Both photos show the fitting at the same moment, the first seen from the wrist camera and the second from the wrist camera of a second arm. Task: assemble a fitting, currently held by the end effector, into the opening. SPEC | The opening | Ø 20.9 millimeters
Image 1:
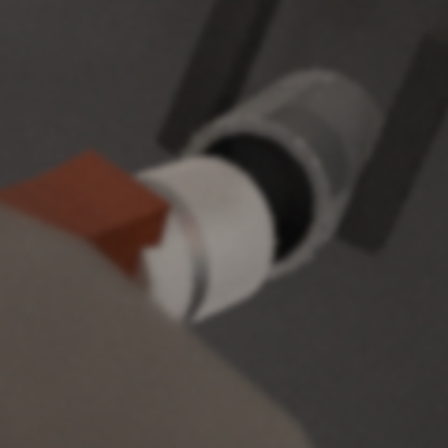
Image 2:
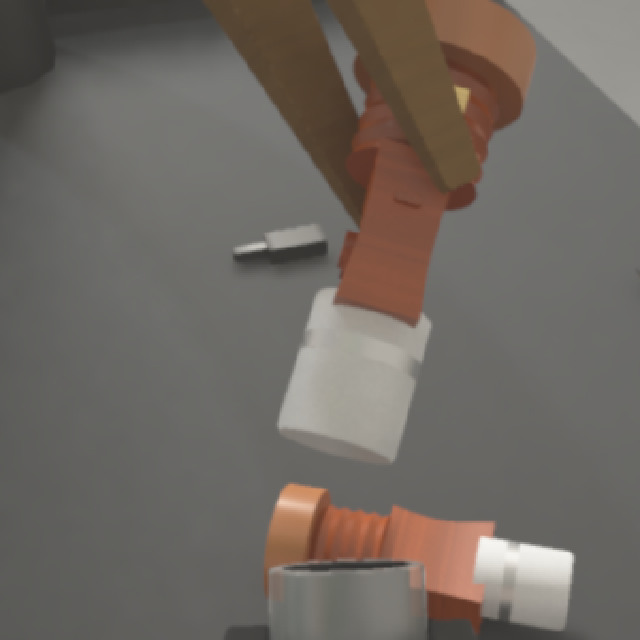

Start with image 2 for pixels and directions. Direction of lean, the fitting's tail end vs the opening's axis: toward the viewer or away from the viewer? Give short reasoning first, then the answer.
If it were straight, the fitting would be seen about 92° from end-on
It's seen about 98° from end-on
Its tail end leans 98 - 92 = 6° away from the viewer, so its leading end points toward the viewer
=> Away
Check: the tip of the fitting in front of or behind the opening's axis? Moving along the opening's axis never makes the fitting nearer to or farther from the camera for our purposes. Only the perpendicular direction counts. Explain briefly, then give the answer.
Image 2: leading end at (334, 446), opening at (346, 565)
Image 1: leading end at (216, 229), opening at (248, 200)
Let g be the gap along the axis, d the offset away from image 2's camera, and s the offset to the right in image 2
s ≈ -1.3 mm
In image 2 it looks 19.3 mm out along the axis: 1.0 g + 0.08 d = 19.3
In image 1 it looks 5.8 mm out along the axis: 0.43 g + 0.82 d + 0.38 s = 5.8
Solving: g = 19.5 mm, d = -2.6 mm
=> In front
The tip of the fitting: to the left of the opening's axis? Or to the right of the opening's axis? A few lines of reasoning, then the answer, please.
Leading end at (334, 446), opening at (346, 565)
Gap along the axis ≈ 19.5 mm
Pushed straight in, it lands at (338, 567)
Its miss has a component of 8.0 px to the left
Scale that way ≈ 6.08 px/mm
Offset = 8.0 / 6.08 = 1.3 mm
=> Left
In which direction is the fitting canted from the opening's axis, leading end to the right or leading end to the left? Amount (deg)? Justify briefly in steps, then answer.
Leading end at (334, 446)
50 mm back along its center line: (411, 177)
If it were straight, that would be at (325, 156)
The difference has a component of 86.9 px to the right
At about 5.69 px/mm, that's 86.9 / 5.69 = 15.3 mm
Its tail end leans asin(15.3 / 50) = 18° that way, so its leading end points to the left
=> 18° left
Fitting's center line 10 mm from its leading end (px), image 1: (168, 247)
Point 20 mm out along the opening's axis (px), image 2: (342, 444)
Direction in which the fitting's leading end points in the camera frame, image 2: [-0.27, 0.93, -0.24]
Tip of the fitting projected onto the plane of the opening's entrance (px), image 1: (261, 190)
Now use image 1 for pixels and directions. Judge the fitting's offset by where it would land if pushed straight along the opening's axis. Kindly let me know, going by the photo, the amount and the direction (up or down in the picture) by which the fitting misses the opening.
Up, 2.0 mm
